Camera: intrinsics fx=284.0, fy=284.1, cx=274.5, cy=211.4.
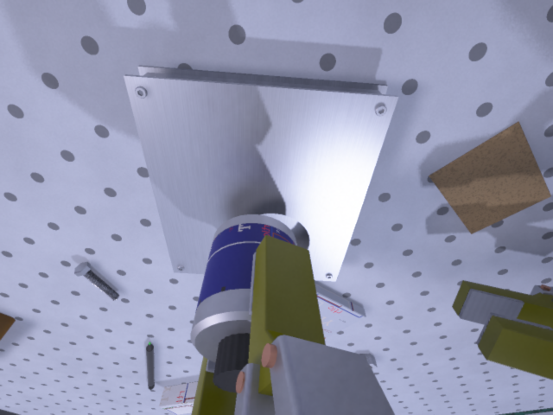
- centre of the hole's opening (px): [271, 242]
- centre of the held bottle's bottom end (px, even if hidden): [255, 243]
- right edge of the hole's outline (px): [309, 244]
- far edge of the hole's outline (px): [269, 267]
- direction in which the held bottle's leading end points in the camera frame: [0.00, -0.64, 0.77]
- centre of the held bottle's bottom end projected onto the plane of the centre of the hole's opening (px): [256, 227]
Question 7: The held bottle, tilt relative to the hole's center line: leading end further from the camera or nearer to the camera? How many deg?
0°
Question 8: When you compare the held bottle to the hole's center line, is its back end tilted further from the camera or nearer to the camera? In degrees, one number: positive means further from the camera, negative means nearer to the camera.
0
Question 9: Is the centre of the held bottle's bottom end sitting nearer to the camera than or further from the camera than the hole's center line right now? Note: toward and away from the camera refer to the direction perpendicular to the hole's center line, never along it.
nearer
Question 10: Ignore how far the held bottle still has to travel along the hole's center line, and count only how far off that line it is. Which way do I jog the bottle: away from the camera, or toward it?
away
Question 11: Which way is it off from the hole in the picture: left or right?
Left
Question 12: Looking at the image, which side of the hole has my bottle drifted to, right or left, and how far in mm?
Left, 9.0 mm
